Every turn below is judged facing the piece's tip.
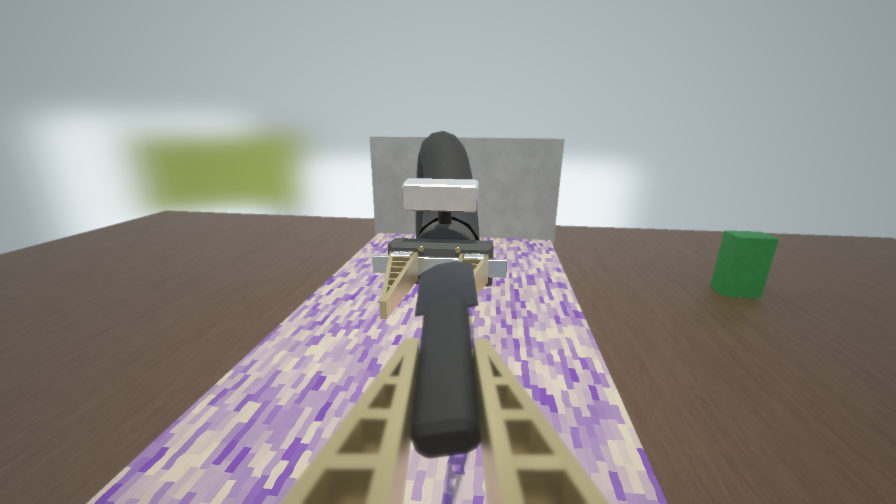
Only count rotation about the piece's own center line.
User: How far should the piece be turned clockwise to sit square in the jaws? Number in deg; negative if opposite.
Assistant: -12
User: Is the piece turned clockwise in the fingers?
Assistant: yes
